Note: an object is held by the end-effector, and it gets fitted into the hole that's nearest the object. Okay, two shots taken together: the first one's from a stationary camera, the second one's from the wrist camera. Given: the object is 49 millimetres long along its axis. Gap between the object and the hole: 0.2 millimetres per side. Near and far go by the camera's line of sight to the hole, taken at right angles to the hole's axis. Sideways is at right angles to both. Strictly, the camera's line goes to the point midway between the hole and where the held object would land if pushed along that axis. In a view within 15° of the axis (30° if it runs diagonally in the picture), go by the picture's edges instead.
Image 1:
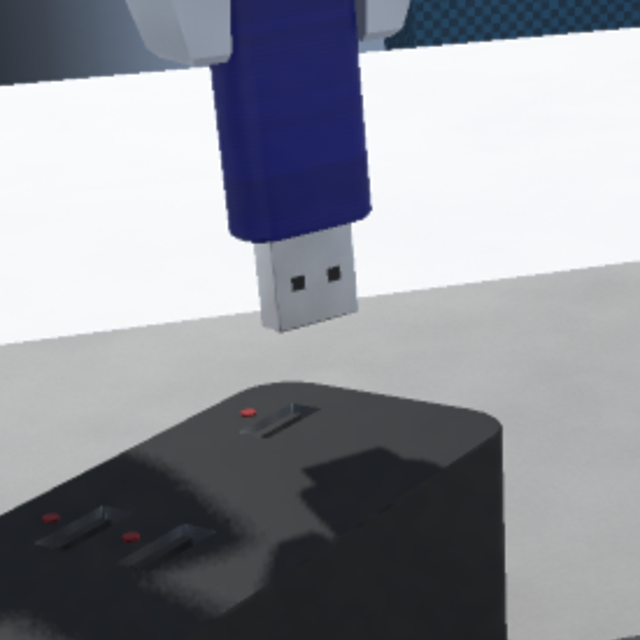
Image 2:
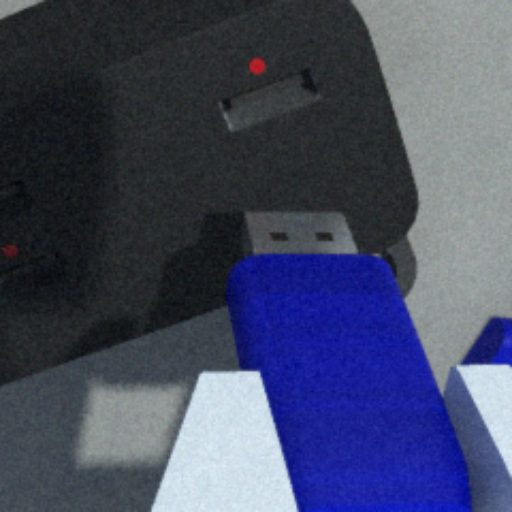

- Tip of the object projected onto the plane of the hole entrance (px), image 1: x=318, y=437
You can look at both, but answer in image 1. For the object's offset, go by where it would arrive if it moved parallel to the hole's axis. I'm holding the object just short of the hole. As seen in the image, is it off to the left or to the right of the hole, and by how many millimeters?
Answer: To the right, 4.9 mm
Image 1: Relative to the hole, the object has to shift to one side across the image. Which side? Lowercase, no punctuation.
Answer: left
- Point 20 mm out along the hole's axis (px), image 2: x=302, y=180
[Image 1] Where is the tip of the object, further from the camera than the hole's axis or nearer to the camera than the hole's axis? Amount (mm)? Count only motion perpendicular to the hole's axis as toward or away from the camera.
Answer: Nearer, 7.4 mm
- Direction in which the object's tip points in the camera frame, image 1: [0.09, 0.91, 0.41]
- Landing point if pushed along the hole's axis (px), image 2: x=268, y=160
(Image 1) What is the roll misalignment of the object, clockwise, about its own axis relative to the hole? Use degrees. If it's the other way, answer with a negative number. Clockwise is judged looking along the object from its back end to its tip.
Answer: 23
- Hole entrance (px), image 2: x=270, y=100
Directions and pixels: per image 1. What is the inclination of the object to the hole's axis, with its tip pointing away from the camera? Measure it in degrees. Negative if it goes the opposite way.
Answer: -1
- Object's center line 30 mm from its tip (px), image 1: x=286, y=78
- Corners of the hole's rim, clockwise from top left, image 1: x=237, y=432, x=291, y=403, x=321, y=408, x=268, y=438
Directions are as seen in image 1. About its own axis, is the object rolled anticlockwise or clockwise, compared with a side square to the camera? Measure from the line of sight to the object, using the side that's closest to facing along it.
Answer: Anticlockwise
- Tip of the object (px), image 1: x=310, y=319
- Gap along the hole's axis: 16.0 mm
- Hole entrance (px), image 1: x=280, y=420
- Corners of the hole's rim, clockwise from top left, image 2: x=217, y=101, x=310, y=66, x=322, y=99, x=231, y=133
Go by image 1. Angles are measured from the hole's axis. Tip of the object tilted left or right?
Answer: Right
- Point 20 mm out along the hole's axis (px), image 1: x=269, y=275
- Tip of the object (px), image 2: x=291, y=227
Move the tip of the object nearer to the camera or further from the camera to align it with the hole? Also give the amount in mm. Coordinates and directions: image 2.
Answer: Nearer, 8.3 mm
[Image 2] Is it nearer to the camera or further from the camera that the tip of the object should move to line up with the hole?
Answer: Nearer
